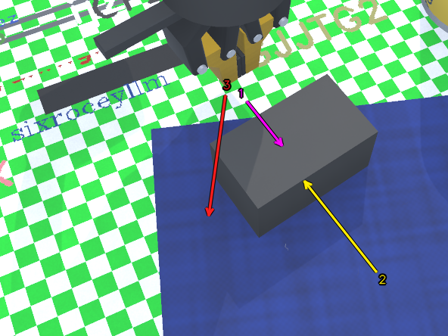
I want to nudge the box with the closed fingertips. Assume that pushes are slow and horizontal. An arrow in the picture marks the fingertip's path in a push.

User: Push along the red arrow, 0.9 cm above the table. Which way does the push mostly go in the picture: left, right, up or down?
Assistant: down

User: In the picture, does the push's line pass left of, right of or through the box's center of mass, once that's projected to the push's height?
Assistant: Left of it

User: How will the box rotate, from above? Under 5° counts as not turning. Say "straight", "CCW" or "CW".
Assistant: CCW
